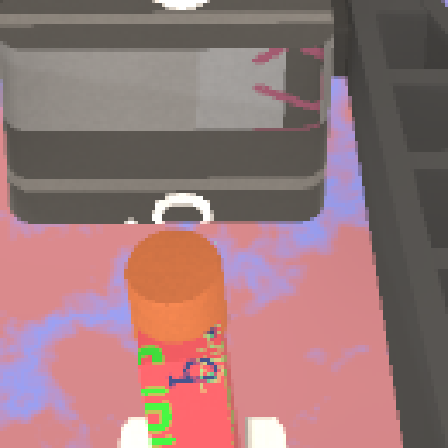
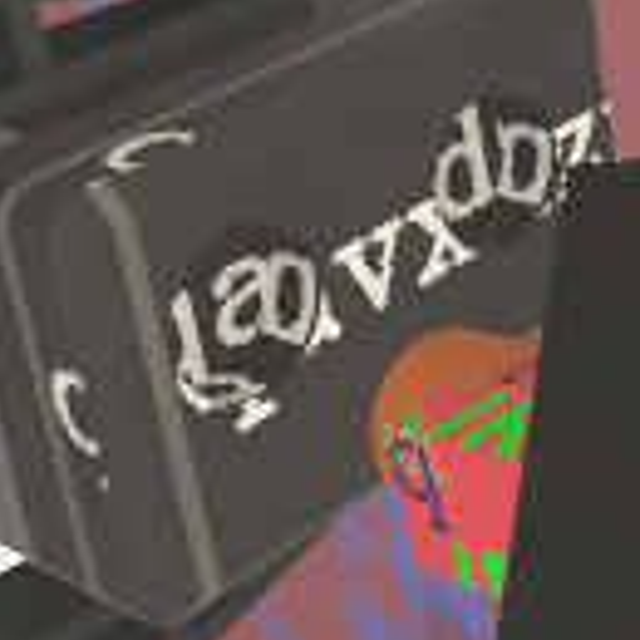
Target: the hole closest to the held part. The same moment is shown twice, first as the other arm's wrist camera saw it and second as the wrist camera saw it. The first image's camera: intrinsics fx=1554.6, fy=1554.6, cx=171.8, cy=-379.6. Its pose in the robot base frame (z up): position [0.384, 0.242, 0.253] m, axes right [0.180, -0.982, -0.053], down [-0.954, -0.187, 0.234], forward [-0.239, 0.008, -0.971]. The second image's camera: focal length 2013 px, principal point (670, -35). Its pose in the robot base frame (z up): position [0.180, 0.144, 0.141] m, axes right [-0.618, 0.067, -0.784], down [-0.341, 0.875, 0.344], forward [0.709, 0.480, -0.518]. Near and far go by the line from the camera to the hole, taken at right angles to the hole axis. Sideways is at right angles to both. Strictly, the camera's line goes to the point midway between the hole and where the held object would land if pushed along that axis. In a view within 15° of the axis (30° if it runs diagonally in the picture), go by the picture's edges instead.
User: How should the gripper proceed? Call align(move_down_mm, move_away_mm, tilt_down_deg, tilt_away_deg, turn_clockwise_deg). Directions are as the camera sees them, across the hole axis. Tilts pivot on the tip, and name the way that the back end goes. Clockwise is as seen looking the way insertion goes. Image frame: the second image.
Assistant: align(-2.3, -2.4, 3, 5, 0)
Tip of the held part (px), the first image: (172, 265)
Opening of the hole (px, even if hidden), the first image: (202, 150)
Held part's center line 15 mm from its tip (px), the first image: (185, 356)
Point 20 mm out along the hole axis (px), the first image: (201, 278)
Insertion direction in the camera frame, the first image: [0.00, -0.89, -0.45]
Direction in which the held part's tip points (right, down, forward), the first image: [-0.10, -0.90, -0.42]
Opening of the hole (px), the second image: (248, 311)
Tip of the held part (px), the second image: (439, 416)
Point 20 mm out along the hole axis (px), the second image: (448, 380)
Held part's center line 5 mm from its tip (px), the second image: (491, 430)
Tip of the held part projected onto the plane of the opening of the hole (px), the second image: (260, 351)
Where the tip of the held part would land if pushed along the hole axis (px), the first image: (172, 149)

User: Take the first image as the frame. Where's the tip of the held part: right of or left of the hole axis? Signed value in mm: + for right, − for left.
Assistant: -3.3

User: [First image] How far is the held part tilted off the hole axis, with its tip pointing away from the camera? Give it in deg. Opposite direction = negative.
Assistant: +1
